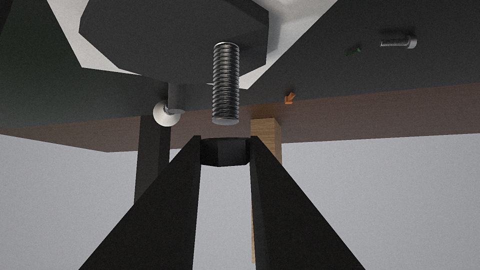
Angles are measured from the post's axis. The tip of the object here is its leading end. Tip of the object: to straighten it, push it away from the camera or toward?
Away

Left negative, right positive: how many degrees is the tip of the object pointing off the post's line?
-2°

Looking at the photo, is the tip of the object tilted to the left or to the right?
To the left.
